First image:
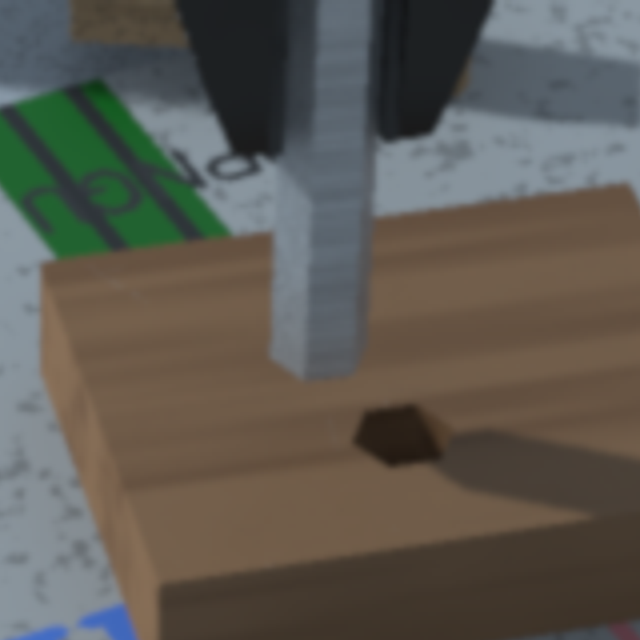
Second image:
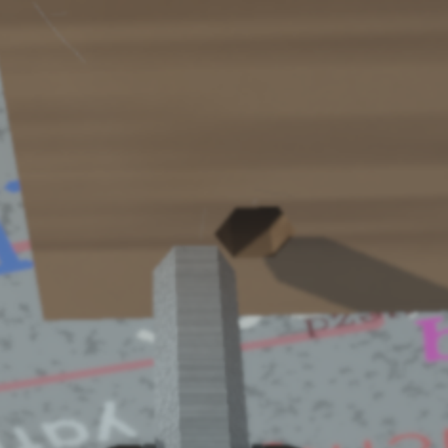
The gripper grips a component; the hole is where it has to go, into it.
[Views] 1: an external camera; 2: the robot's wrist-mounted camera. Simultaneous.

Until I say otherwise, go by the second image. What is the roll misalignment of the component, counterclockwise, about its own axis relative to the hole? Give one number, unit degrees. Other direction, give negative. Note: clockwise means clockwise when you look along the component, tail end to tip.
-2.0
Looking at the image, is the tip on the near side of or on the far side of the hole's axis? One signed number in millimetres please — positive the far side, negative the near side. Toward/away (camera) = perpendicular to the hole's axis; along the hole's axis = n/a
-3.5
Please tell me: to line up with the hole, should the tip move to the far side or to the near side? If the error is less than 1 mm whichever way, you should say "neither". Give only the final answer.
Far side
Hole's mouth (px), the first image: (402, 435)
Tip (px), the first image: (318, 356)
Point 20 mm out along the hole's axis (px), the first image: (412, 257)
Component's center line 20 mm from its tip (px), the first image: (326, 173)
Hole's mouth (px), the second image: (255, 232)
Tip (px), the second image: (194, 267)
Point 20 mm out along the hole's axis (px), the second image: (269, 370)
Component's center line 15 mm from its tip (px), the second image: (199, 378)
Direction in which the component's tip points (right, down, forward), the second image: [0.00, -0.76, 0.65]
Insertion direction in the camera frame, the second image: [0.00, -0.76, 0.65]
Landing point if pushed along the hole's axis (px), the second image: (191, 216)
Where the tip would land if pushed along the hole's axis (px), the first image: (315, 426)
